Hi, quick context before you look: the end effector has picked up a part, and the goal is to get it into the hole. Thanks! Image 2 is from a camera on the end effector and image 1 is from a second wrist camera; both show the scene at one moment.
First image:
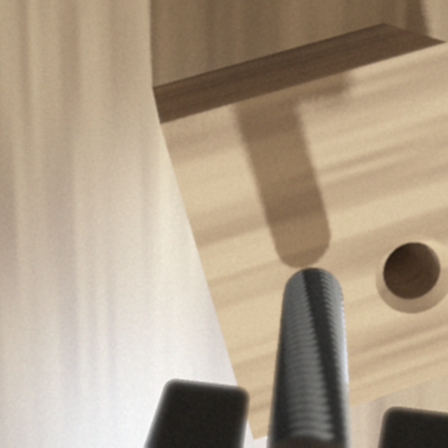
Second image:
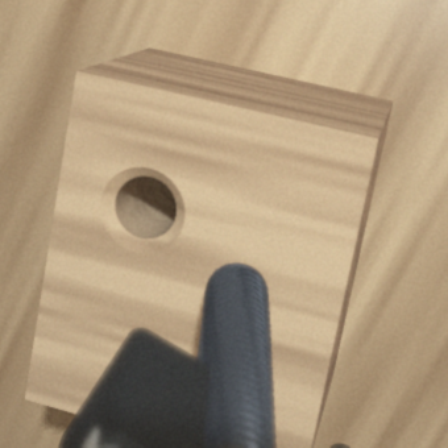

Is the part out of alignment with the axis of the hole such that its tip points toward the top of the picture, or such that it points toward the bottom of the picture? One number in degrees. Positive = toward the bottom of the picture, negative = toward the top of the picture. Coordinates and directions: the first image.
-1.5
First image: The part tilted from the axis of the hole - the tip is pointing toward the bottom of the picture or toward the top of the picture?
up
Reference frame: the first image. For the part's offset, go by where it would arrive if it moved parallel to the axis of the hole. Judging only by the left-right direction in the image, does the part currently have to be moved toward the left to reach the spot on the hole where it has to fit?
No
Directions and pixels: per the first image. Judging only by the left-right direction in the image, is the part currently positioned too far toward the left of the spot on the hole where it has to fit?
Yes
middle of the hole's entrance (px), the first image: (415, 274)
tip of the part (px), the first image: (312, 294)
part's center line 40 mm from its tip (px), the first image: (309, 422)
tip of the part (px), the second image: (236, 291)
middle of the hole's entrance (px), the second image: (142, 210)
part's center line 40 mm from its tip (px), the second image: (232, 429)
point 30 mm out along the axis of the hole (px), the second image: (75, 266)
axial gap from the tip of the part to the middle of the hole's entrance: 8.8 mm
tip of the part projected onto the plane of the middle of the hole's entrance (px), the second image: (247, 273)
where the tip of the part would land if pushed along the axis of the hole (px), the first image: (302, 276)
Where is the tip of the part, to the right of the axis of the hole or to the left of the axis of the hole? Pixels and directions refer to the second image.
right
